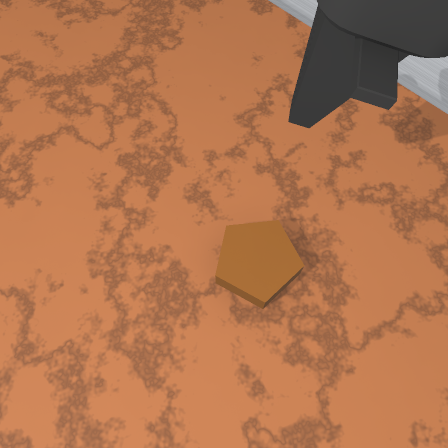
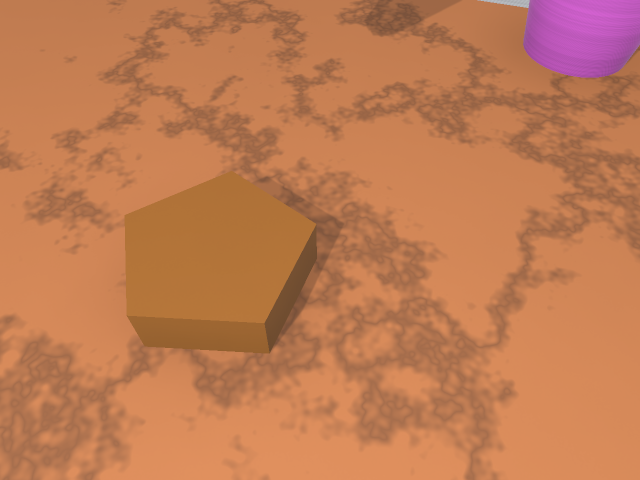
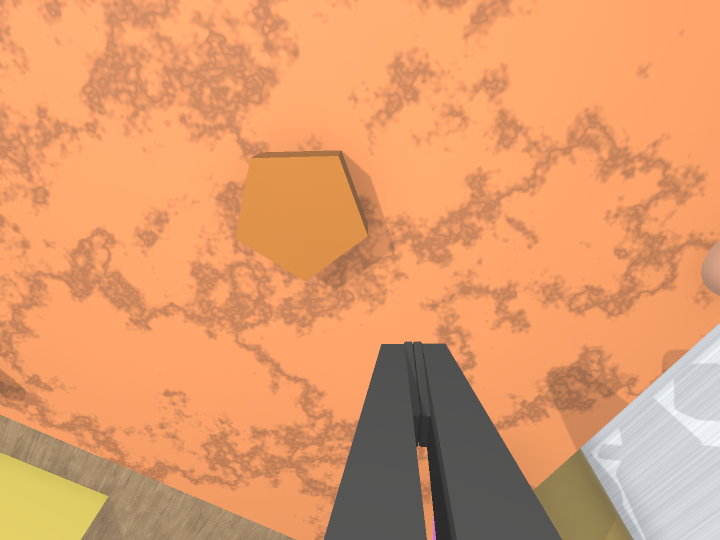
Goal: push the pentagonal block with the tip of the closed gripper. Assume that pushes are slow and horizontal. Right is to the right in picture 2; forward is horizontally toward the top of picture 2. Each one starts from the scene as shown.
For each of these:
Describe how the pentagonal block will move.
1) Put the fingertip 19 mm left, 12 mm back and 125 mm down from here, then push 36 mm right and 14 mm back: It slides, and turns clockwise by about 35° (seen from above).
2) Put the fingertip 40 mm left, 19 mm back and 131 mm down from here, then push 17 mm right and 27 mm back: It slides, and turns counterclockwise by about 15° (seen from above).
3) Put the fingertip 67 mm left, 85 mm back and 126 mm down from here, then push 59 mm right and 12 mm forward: It slides, and turns counterclockwise by about 10° (seen from above).
